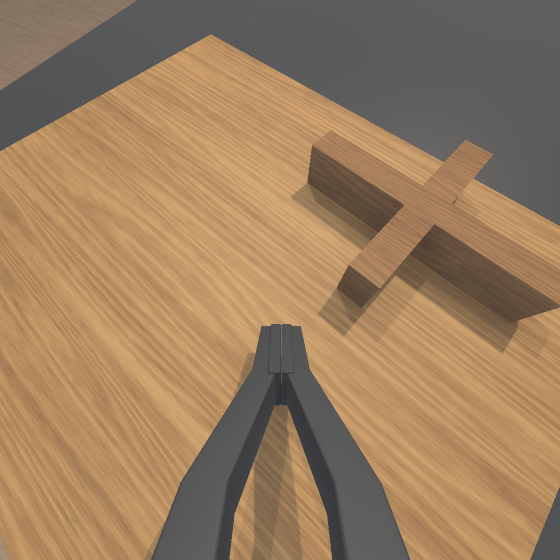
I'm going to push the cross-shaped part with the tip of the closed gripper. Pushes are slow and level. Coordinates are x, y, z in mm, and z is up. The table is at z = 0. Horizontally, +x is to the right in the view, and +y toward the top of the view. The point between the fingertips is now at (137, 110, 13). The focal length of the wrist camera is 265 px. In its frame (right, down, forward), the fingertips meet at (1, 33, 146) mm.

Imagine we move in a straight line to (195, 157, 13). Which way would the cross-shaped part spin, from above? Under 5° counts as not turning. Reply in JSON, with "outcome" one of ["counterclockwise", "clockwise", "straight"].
{"outcome": "straight"}

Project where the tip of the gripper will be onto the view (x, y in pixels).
(374, 262)

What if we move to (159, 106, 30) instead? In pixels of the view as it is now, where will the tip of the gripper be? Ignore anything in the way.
(325, 341)

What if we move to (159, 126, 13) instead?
(317, 311)
